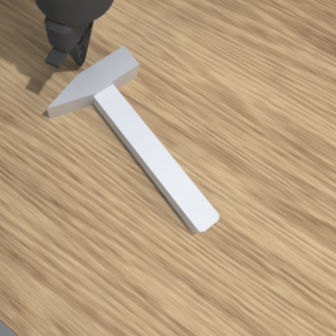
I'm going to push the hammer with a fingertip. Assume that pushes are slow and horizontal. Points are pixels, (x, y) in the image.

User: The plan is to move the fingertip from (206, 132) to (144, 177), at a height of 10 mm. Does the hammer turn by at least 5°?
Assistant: Yes
